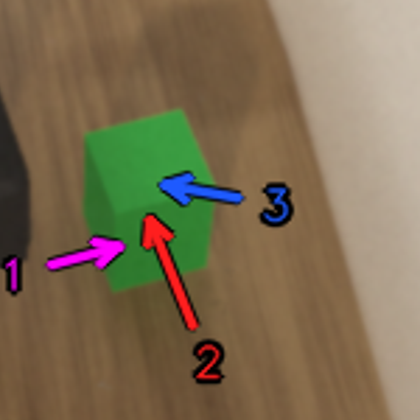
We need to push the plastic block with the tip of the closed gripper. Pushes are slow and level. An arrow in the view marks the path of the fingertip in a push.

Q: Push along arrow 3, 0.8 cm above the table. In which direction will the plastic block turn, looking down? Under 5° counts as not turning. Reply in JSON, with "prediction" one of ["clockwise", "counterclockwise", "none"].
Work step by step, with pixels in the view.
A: The push goes from [238, 197] to [165, 185].
In the view, it goes mostly left.
The center of mass is at [146, 201]. Projected to the push's height, it's at [145, 226].
The push's line passes above the center of mass.
Pushing left, above the center of mass, turns it counterclockwise.
Answer: {"prediction": "counterclockwise"}
